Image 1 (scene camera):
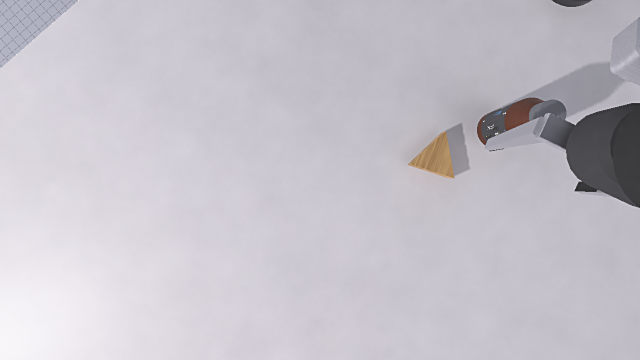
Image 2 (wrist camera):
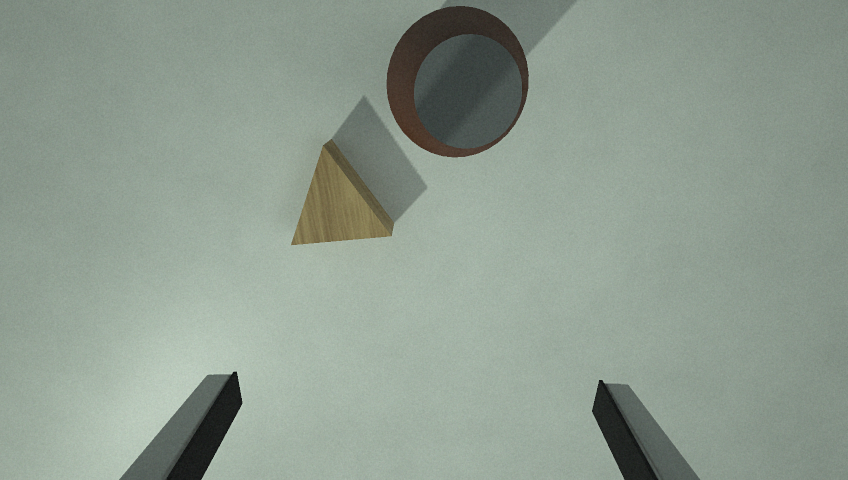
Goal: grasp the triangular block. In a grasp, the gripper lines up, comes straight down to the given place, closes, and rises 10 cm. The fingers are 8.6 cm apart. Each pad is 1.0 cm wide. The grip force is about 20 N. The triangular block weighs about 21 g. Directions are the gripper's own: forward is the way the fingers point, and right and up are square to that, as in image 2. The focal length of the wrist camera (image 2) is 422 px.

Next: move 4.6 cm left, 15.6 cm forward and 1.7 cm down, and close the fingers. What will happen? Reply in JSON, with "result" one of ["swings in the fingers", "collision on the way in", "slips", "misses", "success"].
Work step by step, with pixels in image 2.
Open fingertips: (272, 223) and (416, 227)
Their height above the table: 1.2 cm
Way in: clear.
The fingers overlap it by 1.0 cm from their tips.
Width at the pads: 5.6 cm
Once gripped, the pads press on it about 10° from head-on.
Weight: about 21 g
Center of mass: (339, 204), 1.5 cm horizontally from the middle of where it's gripped
The pads can hold that.
Answer: {"result": "success"}

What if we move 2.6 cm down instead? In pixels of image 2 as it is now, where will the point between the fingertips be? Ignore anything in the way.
(416, 467)

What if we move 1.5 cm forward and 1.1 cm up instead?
(419, 317)

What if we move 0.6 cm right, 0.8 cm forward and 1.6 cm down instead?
(439, 418)

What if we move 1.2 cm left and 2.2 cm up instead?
(366, 311)
